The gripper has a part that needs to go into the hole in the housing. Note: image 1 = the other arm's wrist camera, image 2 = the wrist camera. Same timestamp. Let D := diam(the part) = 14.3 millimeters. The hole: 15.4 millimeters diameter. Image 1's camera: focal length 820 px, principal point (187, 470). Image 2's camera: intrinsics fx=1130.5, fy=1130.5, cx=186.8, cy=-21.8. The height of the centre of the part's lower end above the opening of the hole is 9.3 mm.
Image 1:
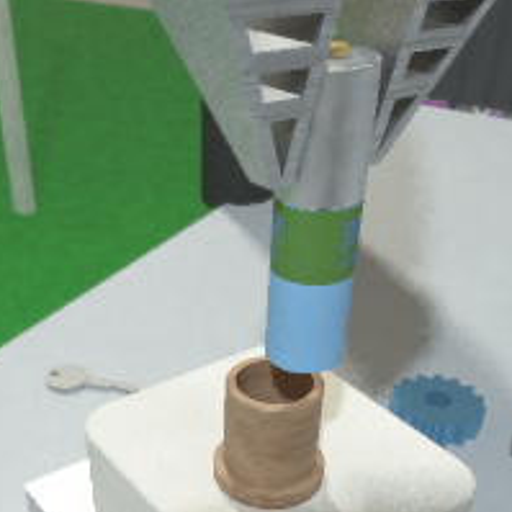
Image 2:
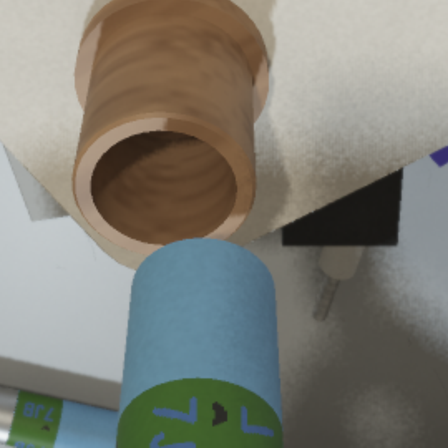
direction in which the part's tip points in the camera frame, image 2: [0.03, -0.49, 0.87]
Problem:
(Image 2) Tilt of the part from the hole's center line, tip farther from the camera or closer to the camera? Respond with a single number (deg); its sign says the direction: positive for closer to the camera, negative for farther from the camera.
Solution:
0
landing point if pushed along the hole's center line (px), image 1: (299, 395)
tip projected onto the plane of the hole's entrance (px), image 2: (204, 226)
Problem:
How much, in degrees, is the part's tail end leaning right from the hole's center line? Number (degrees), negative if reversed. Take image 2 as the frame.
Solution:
0
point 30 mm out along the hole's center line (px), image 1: (285, 234)
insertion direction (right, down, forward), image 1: [0.01, 0.76, 0.65]
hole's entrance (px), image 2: (163, 189)
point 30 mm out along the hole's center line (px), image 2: (146, 429)
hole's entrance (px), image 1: (274, 381)
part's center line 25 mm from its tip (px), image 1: (316, 221)
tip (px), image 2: (203, 289)
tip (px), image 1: (303, 353)
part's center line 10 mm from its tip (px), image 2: (201, 369)
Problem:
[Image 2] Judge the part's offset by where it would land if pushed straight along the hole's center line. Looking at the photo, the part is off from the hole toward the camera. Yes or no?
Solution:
No
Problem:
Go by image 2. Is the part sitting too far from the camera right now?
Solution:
Yes
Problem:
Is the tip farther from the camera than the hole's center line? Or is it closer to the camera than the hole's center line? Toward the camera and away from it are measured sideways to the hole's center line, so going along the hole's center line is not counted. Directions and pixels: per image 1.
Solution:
closer
